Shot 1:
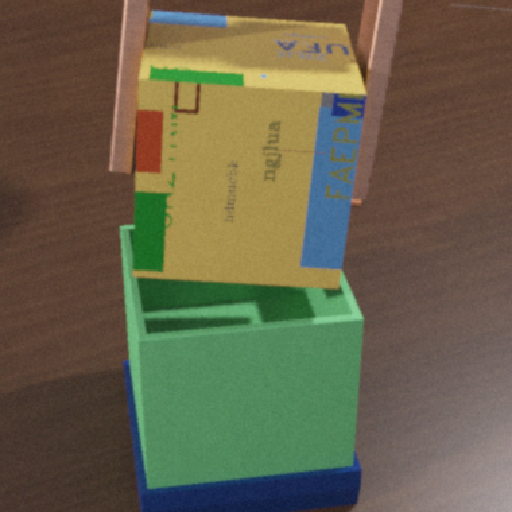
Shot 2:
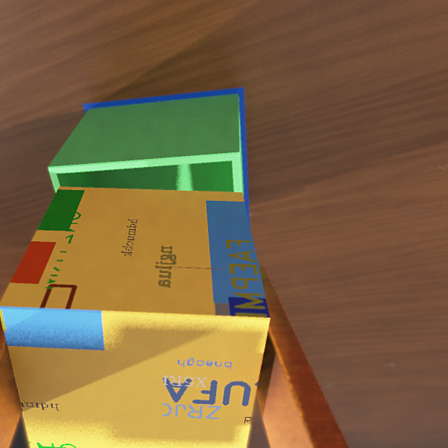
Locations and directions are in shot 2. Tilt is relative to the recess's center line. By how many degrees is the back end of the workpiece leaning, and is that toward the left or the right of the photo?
4°, toward the right.
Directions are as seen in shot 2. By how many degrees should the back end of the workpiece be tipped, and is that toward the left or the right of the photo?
4°, toward the left.
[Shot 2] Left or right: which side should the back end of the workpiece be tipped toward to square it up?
Left
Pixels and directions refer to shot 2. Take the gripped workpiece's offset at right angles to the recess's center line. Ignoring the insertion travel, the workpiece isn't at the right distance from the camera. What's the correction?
Bring it closer to the camera.
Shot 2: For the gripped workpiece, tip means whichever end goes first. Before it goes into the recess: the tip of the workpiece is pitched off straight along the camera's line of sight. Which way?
Away from the lens
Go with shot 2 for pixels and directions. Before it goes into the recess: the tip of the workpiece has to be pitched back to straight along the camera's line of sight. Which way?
Toward the lens
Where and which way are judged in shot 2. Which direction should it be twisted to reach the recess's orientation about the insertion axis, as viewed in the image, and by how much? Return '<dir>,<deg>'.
counterclockwise,9
